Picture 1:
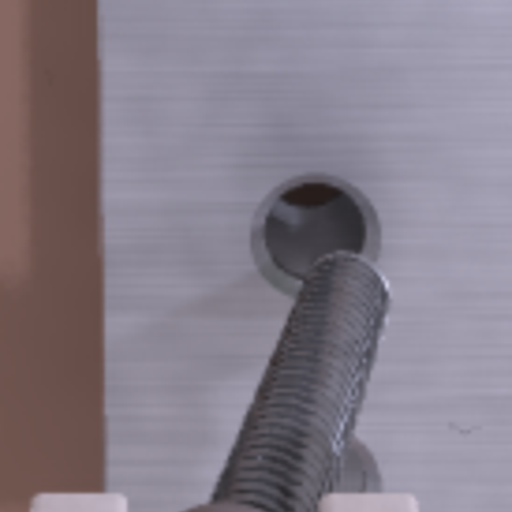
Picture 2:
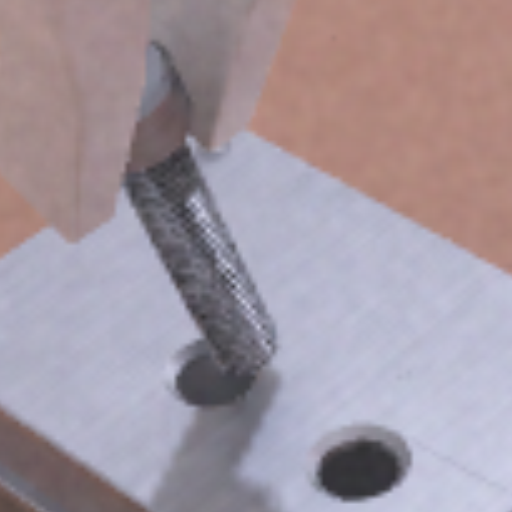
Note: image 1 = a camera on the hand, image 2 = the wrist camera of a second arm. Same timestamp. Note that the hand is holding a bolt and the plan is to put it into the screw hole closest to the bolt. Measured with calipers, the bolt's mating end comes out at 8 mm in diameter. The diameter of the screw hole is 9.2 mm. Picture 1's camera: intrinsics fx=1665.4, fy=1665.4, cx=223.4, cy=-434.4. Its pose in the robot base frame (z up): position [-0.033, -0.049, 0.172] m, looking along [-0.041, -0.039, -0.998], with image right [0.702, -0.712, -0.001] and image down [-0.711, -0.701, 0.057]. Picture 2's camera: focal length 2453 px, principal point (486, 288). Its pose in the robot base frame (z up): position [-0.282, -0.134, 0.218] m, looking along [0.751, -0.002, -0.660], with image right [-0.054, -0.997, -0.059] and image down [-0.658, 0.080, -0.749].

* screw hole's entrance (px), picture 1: (315, 238)
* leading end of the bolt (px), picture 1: (348, 292)
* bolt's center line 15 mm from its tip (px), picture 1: (313, 387)
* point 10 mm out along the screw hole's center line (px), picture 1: (322, 293)
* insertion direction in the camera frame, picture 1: [0.00, -0.06, 1.00]
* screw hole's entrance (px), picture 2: (214, 371)
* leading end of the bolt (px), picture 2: (246, 347)
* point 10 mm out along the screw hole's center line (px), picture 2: (202, 305)
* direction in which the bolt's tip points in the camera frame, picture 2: [0.21, 0.58, 0.78]
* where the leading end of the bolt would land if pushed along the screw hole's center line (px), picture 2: (250, 370)
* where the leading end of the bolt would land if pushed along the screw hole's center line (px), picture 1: (345, 273)

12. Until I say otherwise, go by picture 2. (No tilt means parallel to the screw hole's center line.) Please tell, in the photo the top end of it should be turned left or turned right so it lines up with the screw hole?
right

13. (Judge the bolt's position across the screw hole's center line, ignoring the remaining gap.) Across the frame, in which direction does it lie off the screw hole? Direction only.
right

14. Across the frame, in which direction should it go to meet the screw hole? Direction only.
left

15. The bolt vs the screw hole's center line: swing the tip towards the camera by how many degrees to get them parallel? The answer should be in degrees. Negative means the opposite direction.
10

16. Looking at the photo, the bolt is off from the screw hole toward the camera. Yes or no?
Yes

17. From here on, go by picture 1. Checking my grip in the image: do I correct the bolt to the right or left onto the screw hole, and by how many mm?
Left, 2.2 mm
